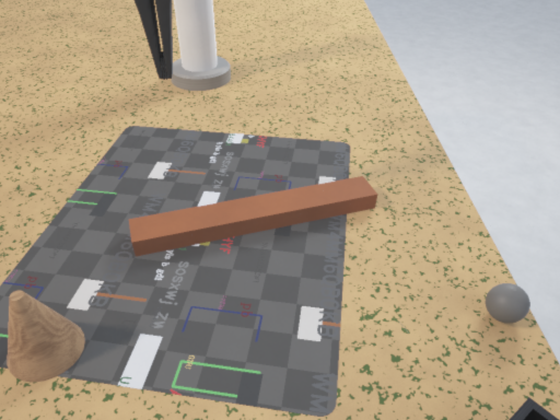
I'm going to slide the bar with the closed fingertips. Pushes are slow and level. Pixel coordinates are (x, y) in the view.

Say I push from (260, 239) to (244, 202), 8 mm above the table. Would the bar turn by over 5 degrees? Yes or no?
Yes
